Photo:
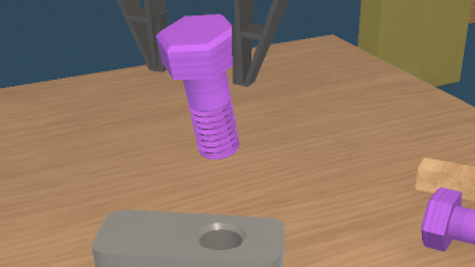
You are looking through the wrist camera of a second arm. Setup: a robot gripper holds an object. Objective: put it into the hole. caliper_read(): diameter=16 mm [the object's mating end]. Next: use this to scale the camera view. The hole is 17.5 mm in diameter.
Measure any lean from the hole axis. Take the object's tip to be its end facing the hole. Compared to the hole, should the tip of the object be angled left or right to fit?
Left.
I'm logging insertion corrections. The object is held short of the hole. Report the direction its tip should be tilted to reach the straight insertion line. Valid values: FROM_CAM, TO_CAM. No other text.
TO_CAM
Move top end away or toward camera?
away
